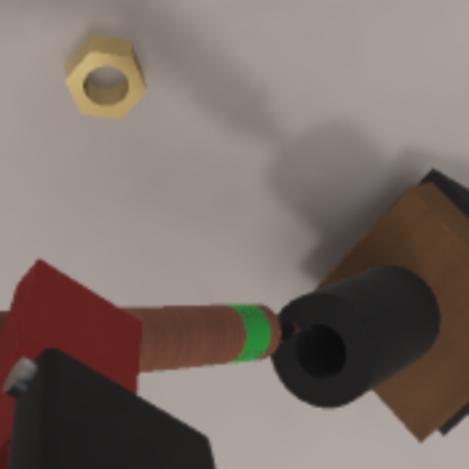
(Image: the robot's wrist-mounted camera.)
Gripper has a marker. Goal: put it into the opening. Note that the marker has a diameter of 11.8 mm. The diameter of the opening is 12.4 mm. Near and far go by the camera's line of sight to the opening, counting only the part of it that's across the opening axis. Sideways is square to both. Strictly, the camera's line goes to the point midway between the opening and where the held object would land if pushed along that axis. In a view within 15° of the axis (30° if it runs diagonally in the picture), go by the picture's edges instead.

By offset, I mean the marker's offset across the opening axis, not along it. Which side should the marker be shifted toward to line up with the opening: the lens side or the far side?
the lens side

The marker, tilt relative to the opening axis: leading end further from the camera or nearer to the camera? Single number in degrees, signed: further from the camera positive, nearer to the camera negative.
-1

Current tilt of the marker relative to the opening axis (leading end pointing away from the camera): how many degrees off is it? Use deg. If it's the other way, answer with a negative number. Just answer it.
-1

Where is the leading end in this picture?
x=297, y=329

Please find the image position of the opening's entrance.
x=320, y=351

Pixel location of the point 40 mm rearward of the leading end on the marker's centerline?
x=186, y=336

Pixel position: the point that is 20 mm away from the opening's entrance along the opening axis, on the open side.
x=278, y=372

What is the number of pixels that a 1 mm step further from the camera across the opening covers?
4.0

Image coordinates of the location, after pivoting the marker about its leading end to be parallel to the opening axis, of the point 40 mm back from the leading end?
x=202, y=371

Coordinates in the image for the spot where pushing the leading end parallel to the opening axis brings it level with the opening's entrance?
x=300, y=327

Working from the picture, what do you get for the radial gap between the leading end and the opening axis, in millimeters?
6.9 mm
